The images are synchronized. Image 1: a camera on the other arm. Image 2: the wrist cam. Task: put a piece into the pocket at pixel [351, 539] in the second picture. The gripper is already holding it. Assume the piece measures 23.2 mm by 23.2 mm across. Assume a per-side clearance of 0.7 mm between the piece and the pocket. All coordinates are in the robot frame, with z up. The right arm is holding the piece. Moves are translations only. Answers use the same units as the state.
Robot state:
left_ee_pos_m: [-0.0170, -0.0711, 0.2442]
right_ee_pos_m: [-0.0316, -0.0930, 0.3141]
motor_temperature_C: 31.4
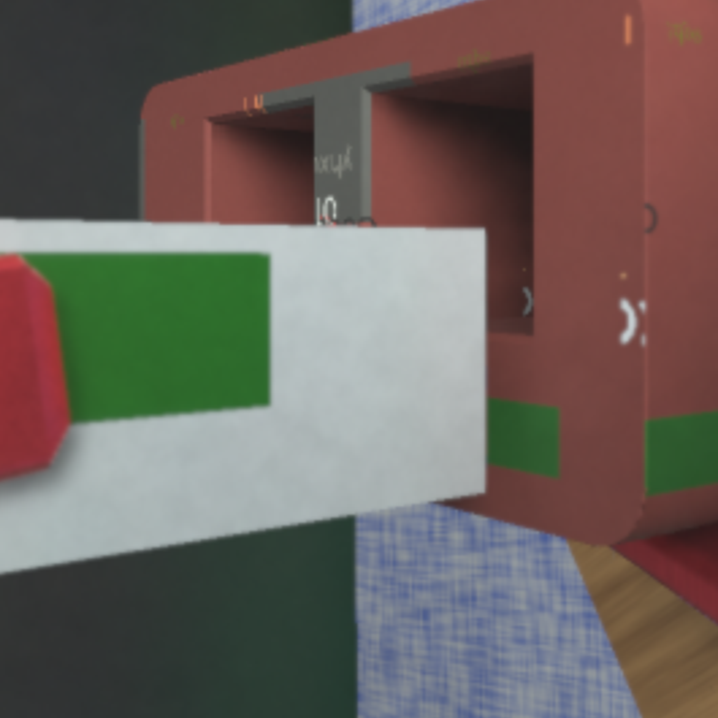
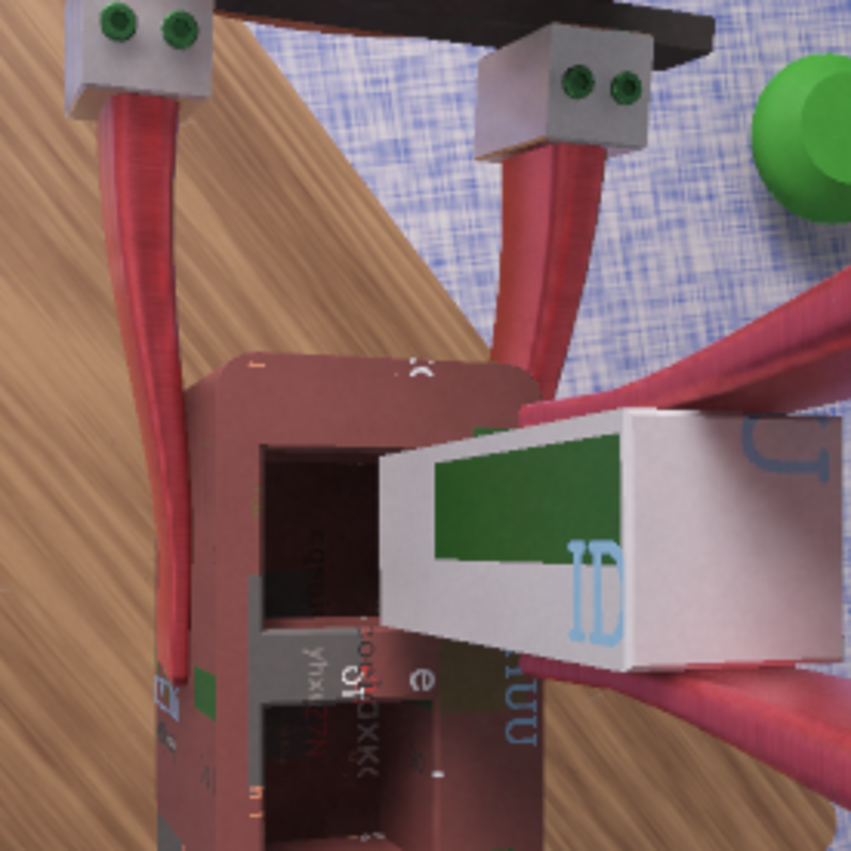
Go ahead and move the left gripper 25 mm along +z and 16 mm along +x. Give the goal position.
[-0.0010, -0.0711, 0.2692]
